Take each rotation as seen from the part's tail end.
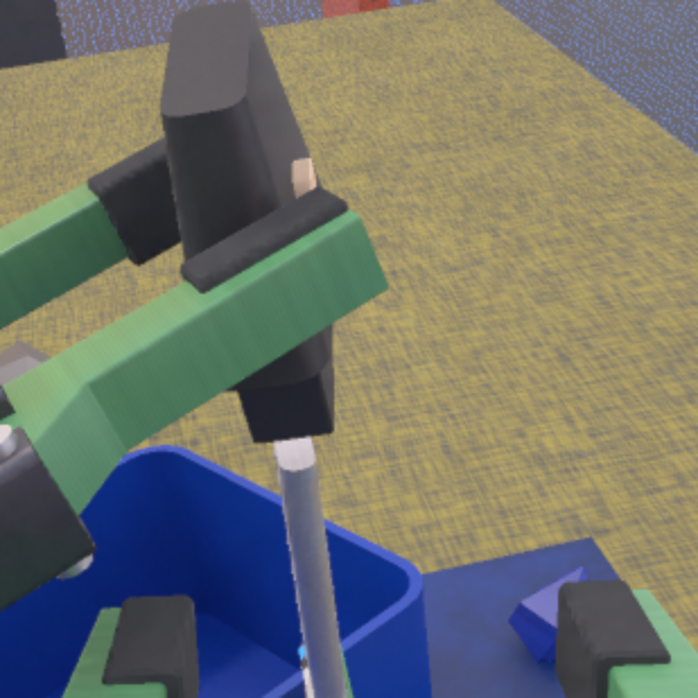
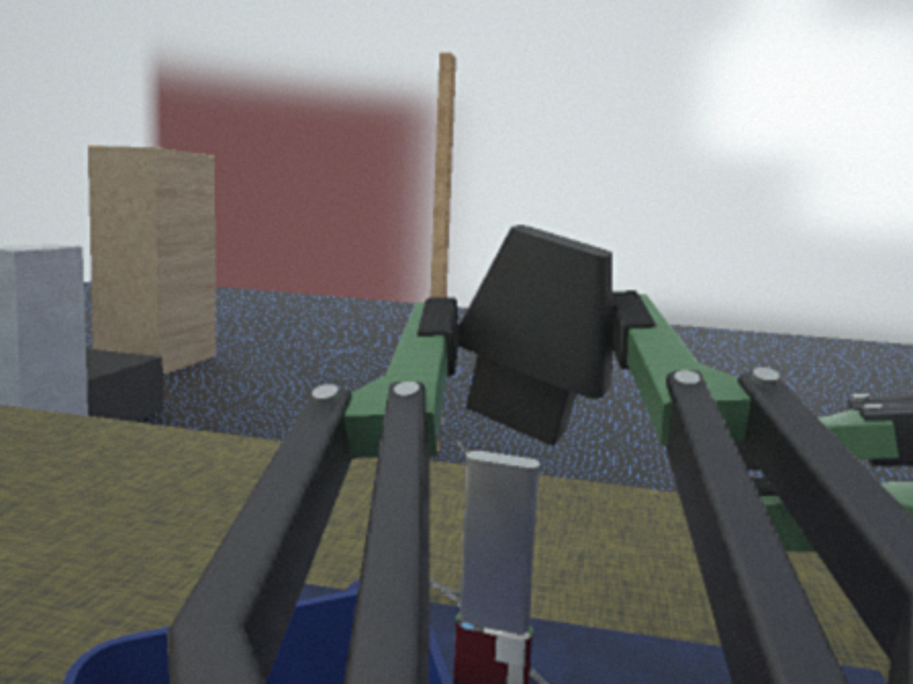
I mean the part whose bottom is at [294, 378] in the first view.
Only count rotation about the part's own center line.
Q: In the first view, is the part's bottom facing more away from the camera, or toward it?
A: Away
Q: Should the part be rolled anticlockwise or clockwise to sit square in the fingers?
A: Anticlockwise
